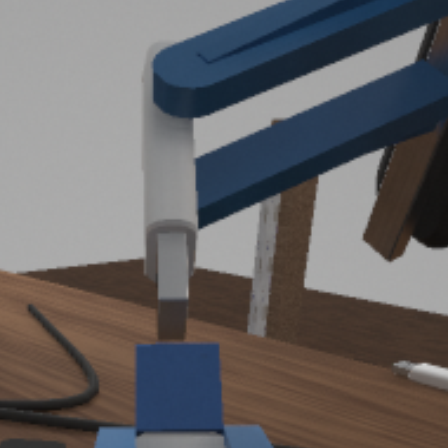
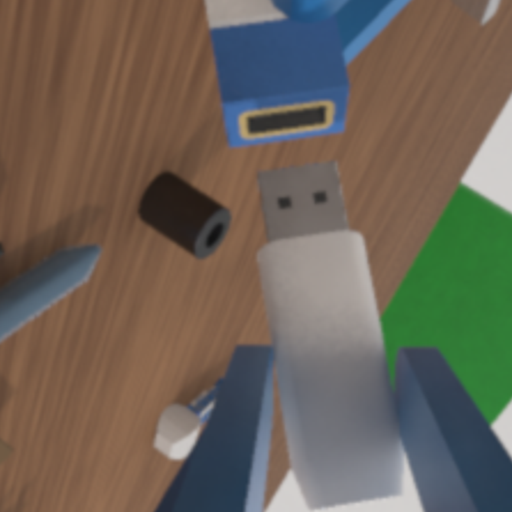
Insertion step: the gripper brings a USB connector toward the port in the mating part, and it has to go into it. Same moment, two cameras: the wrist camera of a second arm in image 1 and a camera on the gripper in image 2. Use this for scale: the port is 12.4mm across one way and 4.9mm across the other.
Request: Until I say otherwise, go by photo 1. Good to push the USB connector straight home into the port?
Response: Yes. It's lined up and straight, so slide it straight in.
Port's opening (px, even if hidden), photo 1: (174, 373)
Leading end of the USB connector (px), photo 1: (172, 321)
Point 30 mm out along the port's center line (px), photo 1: (169, 210)
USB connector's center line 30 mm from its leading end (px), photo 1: (167, 166)
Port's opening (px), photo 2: (286, 120)
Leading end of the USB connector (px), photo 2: (296, 172)
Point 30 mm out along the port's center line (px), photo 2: (319, 303)
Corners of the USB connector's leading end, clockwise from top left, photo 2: (256, 170), (335, 159), (334, 174), (257, 186)
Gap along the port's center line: 9.0 mm
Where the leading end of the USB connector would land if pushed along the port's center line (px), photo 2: (286, 120)
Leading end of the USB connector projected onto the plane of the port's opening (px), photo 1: (174, 373)
